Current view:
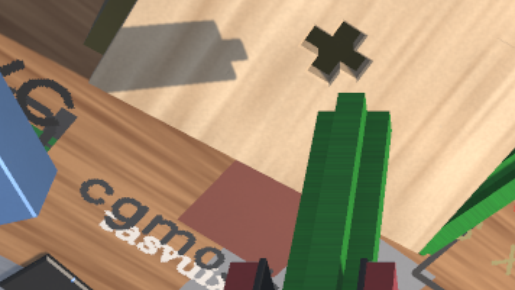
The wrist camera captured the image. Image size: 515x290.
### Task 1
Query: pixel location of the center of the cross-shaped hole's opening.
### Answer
(335, 53)
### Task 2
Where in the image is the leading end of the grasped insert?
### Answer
(355, 117)
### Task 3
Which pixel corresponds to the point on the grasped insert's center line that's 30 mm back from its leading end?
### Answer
(335, 247)
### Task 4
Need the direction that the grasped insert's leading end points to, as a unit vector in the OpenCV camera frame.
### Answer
[0.00, -0.72, 0.69]
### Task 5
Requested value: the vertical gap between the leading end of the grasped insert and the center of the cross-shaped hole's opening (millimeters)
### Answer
23 mm
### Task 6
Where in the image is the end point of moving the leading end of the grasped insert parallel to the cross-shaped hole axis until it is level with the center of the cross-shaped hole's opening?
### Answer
(354, 54)
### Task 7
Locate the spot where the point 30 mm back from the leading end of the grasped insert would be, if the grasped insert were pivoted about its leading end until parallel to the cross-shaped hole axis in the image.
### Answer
(358, 225)
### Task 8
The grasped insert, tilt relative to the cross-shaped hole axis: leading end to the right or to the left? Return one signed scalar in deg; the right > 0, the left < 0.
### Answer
6
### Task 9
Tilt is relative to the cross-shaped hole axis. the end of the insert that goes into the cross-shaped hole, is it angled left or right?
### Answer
right
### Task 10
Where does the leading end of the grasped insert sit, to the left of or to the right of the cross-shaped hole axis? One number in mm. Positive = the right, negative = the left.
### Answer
3
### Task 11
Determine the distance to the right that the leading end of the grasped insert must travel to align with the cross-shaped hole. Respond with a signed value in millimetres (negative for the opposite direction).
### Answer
-3
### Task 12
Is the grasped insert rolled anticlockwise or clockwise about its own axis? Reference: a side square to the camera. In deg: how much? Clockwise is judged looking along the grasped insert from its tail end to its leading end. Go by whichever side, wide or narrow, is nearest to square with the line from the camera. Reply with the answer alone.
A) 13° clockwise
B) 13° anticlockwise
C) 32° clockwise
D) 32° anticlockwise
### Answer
B
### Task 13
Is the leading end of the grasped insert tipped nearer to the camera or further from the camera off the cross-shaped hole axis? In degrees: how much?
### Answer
Nearer, 9°
